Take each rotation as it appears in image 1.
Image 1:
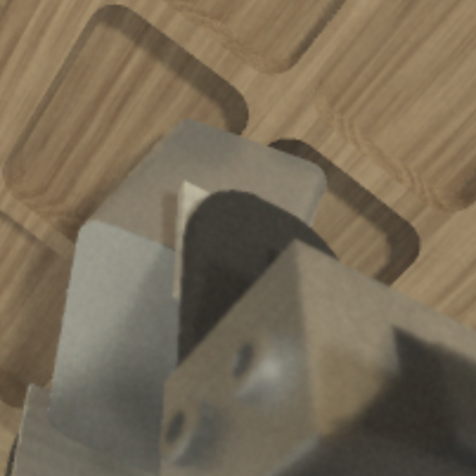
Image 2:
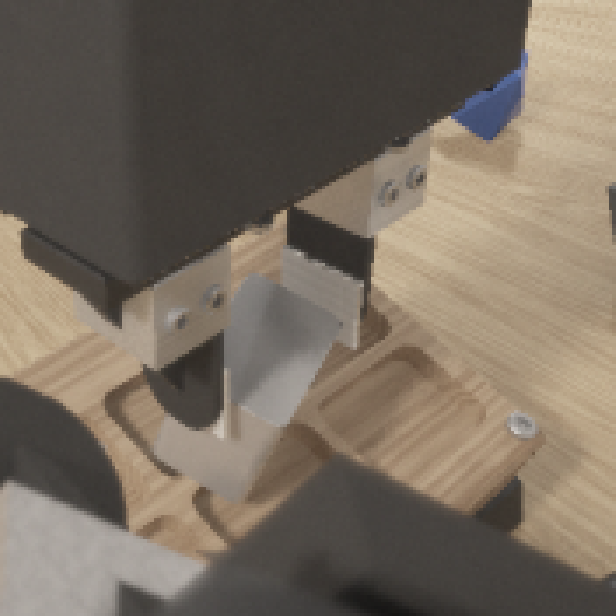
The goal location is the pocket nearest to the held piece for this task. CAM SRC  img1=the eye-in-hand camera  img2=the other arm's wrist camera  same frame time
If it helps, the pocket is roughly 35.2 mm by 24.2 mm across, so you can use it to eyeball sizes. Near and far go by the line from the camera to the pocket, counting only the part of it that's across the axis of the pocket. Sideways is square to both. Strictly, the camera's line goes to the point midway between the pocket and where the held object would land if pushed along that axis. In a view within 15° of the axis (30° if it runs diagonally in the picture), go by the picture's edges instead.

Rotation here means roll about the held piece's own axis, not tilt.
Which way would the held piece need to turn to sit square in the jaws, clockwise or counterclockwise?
Clockwise

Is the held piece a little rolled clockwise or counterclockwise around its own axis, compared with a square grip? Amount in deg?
Counterclockwise, 20°

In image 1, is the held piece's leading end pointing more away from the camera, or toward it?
Away
